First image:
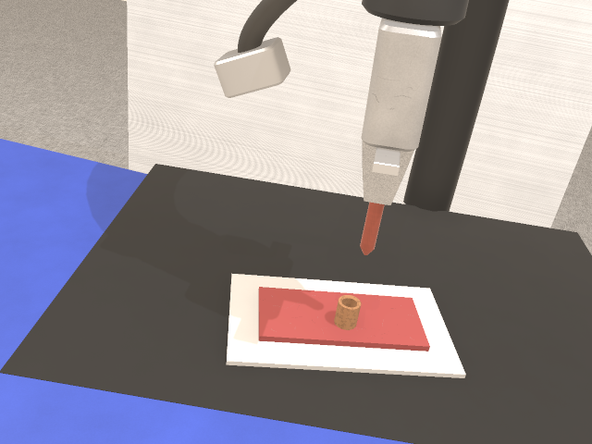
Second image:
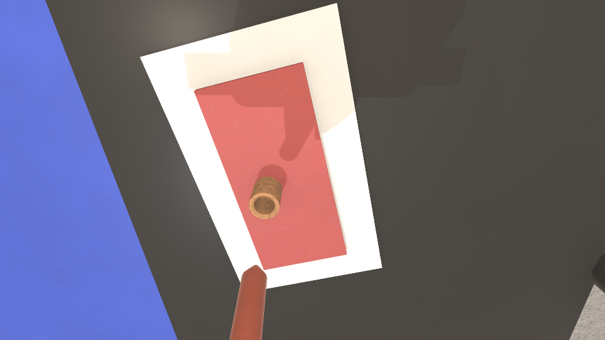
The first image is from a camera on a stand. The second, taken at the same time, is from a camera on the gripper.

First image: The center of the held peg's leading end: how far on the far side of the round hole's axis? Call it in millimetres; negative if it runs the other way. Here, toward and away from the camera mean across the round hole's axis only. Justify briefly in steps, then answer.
The first image: tip at x=365, y=254, round hole at x=349, y=301
The second image: tip at x=255, y=267, round hole at x=264, y=206
Let g be the gap along the axis, d the offset away from the first image's camera, and s the offset to the right in the first image
s ≈ 3.3 mm
In the first image it looks 32.9 mm out along the axis: 0.81 g + 0.59 d = 32.9
In the second image it looks 2.0 mm across the axis (right is positive): 0.98 d + 0.2 s = 2.0
Solving: g = 39.6 mm, d = 1.4 mm
Final answer: 1.4
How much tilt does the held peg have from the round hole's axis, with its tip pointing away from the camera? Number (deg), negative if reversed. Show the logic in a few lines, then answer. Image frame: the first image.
If it were straight, the held peg would be seen about 59° from end-on
It's seen about 61° from end-on
Its rear end leans 61 - 59 = 2° away from the camera, so its tip points toward the camera
Final answer: -2
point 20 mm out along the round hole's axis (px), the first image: x=355, y=278
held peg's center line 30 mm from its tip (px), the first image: x=374, y=214
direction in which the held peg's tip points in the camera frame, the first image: [-0.14, 0.87, 0.47]
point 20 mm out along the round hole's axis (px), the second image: x=258, y=230
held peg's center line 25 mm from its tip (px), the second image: x=248, y=322
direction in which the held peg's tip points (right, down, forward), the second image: [-0.04, -0.42, 0.91]
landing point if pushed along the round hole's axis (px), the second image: x=266, y=212
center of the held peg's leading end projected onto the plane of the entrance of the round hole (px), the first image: x=354, y=301
